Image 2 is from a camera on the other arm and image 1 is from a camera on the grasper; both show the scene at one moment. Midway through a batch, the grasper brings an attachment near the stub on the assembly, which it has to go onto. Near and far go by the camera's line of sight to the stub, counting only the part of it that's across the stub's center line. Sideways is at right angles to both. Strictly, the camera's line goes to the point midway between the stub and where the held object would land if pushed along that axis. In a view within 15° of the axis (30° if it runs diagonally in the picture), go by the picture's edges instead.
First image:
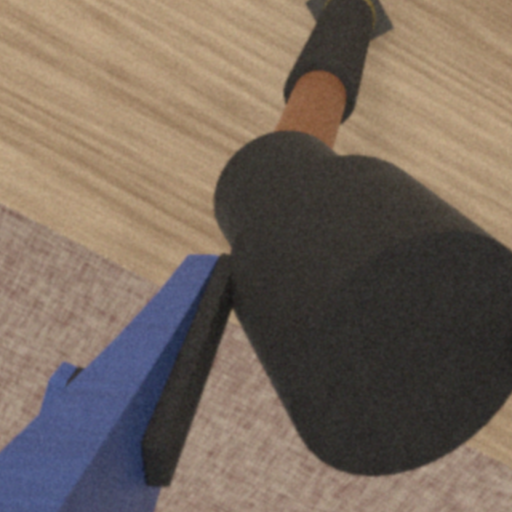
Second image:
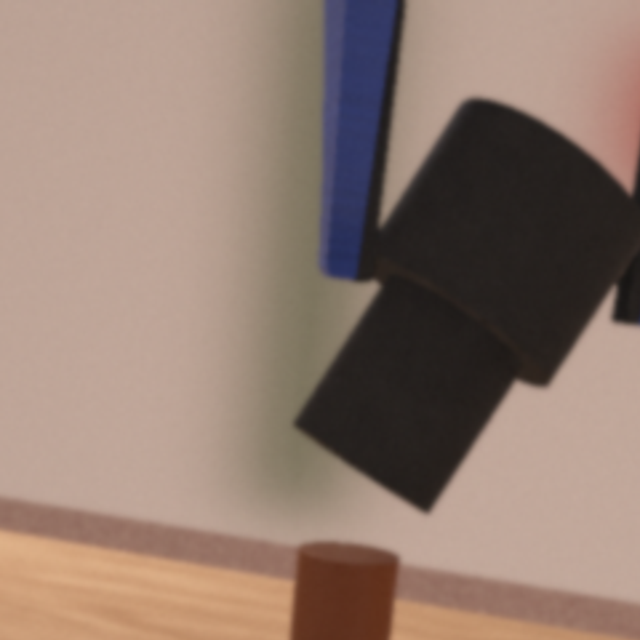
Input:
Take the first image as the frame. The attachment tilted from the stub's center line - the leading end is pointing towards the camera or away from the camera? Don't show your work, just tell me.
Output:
Away
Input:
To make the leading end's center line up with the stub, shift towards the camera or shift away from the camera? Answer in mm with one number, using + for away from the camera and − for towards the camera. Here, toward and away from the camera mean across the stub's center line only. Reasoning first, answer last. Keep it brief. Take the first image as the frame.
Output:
The first image: leading end at (280, 194), stub at (278, 210)
The second image: leading end at (360, 470), stub at (348, 552)
Let g be the gap along the axis, d the offset away from the first image's camera, and s the offset to the right in the first image
s ≈ -0.6 mm
In the first image it looks -2.6 mm out along the axis: 0.49 g + 0.87 d = -2.6
In the second image it looks 11.8 mm out along the axis: 0.98 g - 0.2 d - 0.02 s = 11.8
Solving: g = 10.2 mm, d = -8.8 mm
Answer: 8.8
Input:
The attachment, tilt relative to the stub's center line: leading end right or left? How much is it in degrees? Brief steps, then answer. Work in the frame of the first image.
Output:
Leading end at (280, 194)
30 mm back along its center line: (351, 277)
If it were straight, that would be at (242, 294)
The difference has a component of 96.9 px right
At about 7.41 px/mm, that's 96.9 / 7.41 = 13.1 mm
Its rear end leans asin(13.1 / 30) = 26° that way, so its leading end points left
Answer: Left, 26°
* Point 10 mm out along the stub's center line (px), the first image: (268, 236)
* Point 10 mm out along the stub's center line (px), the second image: (356, 481)
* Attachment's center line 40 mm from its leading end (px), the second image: (514, 233)
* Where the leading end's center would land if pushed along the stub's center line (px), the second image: (353, 541)
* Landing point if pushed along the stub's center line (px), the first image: (289, 169)
